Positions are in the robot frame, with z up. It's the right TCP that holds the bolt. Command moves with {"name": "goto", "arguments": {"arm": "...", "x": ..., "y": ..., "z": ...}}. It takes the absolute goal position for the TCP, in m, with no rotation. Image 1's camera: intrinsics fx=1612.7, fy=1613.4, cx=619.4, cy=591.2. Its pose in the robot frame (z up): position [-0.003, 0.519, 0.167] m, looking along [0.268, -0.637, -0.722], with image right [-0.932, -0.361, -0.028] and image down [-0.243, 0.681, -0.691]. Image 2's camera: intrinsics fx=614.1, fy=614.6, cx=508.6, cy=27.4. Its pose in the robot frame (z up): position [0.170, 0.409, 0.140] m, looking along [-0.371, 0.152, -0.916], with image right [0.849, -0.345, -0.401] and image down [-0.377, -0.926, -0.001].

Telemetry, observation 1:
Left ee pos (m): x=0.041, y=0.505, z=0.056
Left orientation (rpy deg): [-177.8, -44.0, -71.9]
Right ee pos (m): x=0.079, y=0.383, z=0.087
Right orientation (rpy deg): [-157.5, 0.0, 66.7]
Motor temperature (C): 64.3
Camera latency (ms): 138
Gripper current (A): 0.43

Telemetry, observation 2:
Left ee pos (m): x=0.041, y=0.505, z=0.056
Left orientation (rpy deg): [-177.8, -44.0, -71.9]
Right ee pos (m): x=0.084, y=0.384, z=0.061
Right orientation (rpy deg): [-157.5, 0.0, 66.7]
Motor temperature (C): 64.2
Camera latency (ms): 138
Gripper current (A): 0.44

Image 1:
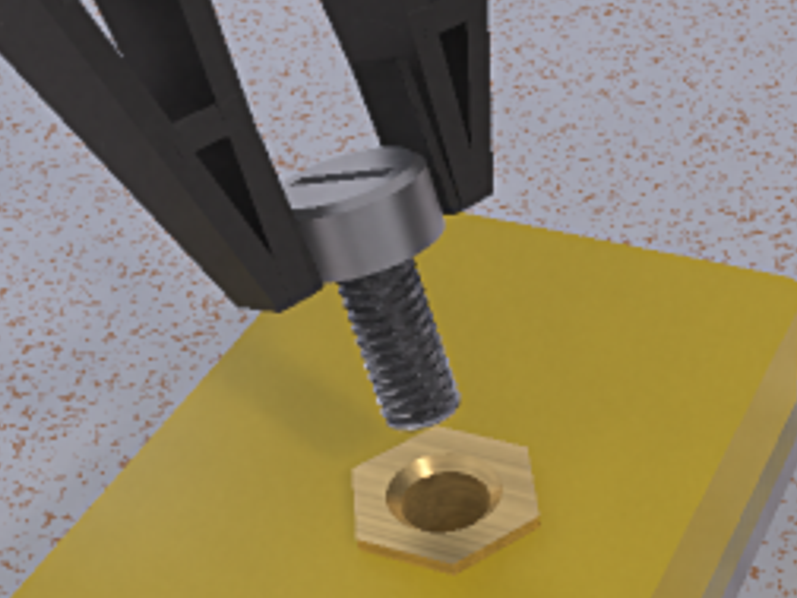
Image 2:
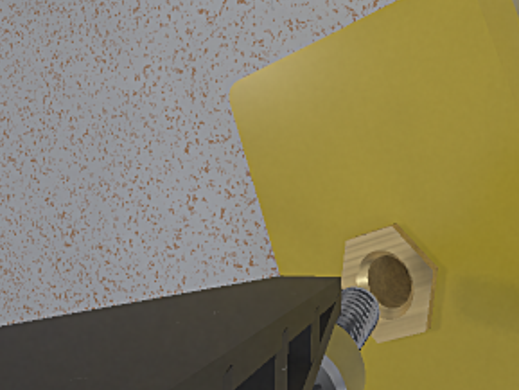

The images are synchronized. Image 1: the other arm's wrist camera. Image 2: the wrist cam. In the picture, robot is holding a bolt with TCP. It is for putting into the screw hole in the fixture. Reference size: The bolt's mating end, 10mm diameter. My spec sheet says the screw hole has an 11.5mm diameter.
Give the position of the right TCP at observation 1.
x=0.079, y=0.383, z=0.087
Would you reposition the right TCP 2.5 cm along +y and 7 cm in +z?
{"name": "goto", "arguments": {"arm": "right", "x": 0.084, "y": 0.409, "z": 0.131}}
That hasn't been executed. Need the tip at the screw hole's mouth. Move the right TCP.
{"name": "goto", "arguments": {"arm": "right", "x": 0.082, "y": 0.385, "z": 0.049}}
